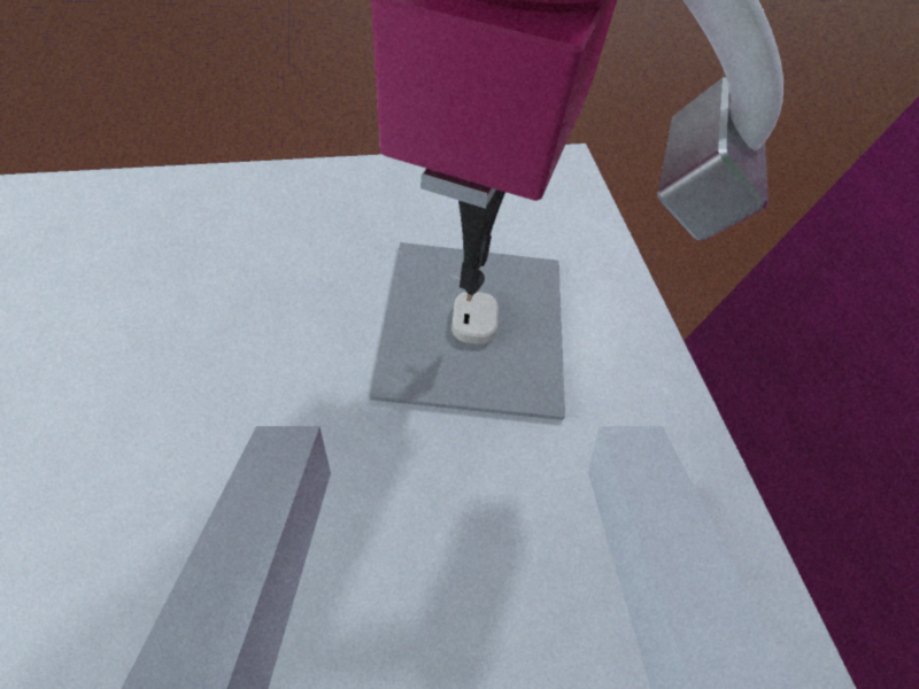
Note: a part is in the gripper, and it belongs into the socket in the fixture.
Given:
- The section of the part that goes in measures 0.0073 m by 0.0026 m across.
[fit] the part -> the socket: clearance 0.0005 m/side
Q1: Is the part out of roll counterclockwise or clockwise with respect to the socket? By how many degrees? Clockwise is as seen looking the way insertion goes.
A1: Hard to tell from this view: somewhere between 42.0 degrees clockwise and 12.0 degrees clockwise. A closer look or another angle would help.
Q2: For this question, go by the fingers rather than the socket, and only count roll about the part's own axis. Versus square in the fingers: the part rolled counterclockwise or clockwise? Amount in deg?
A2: Unclear from this view: probably between 15.0 degrees clockwise and 14.0 degrees counterclockwise. I'd look again from closer, or from another side.
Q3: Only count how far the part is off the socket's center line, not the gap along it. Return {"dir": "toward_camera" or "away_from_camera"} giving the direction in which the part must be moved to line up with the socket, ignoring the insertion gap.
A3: {"dir": "away_from_camera"}
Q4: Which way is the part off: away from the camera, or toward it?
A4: toward
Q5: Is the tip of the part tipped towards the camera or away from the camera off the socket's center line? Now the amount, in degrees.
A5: Can't tell exactly from this view: somewhere between 17.0 degrees towards and 26.0 degrees away. A closer look or another angle would help.
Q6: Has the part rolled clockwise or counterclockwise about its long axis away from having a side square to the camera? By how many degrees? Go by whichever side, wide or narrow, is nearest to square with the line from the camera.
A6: Hard to tell from this view: somewhere between 34.0 degrees clockwise and 5.0 degrees clockwise. A closer look or another angle would help.
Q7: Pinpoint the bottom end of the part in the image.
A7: [470, 296]
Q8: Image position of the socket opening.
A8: [466, 318]
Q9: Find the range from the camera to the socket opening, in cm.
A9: 30.0 cm
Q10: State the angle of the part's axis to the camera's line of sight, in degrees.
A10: 30.4 degrees
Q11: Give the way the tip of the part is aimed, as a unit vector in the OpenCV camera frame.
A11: [-0.06, 0.41, 0.91]
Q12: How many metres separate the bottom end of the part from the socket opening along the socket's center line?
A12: 0.0268 m
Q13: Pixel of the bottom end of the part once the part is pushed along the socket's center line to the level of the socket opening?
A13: [466, 321]
